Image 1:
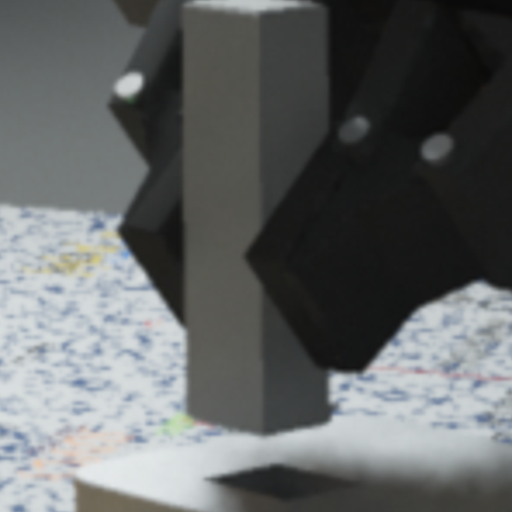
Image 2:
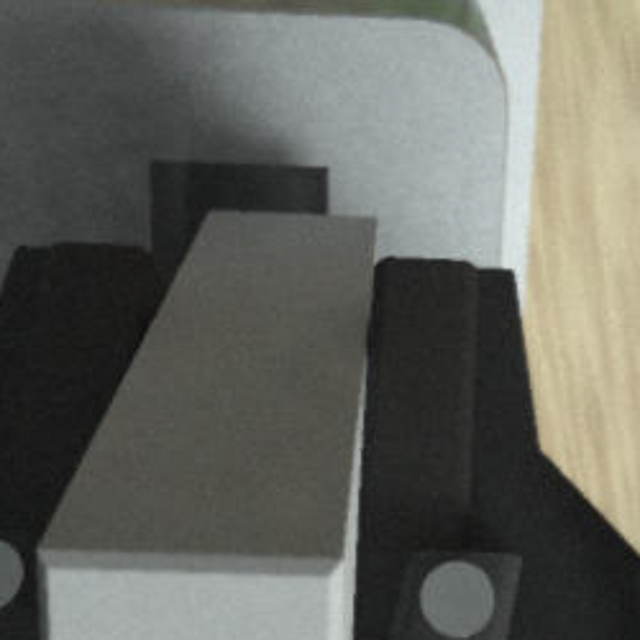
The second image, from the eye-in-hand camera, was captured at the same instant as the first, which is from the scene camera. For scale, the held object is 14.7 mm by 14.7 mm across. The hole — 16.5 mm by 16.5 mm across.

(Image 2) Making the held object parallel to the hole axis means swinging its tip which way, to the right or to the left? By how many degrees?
0°
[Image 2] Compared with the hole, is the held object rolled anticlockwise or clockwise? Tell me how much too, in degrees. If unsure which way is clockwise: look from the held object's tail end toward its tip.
0°
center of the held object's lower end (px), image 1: (258, 423)
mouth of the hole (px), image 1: (281, 481)
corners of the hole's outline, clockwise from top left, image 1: (199, 478), (276, 462), (364, 484), (287, 501)
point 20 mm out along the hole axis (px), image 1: (279, 342)
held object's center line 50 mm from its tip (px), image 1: (255, 79)
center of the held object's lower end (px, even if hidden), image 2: (293, 290)
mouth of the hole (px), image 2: (239, 248)
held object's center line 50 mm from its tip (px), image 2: (220, 577)
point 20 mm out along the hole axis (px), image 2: (211, 321)
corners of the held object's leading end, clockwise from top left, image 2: (218, 216), (370, 221), (367, 363), (219, 358)
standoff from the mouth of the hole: 7.2 mm
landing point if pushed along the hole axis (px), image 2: (299, 266)
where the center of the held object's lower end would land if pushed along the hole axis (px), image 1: (259, 472)
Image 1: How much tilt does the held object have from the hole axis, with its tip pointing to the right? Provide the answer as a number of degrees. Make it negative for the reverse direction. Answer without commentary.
0
